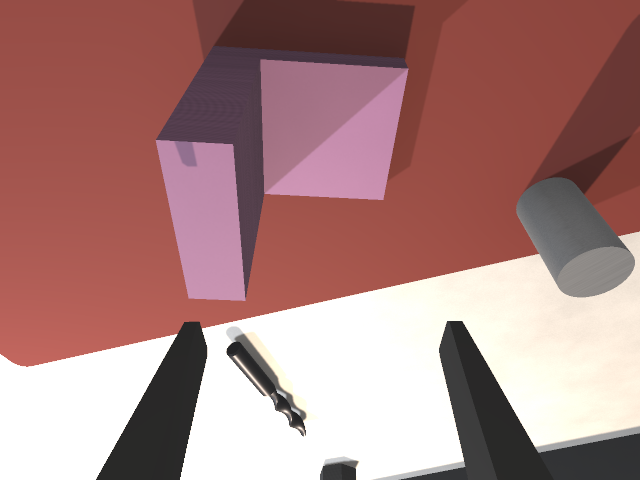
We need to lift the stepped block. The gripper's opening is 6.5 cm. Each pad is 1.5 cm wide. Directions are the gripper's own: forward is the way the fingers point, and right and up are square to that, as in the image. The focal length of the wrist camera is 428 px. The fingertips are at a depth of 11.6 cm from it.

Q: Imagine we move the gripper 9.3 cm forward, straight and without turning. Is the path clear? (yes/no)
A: no
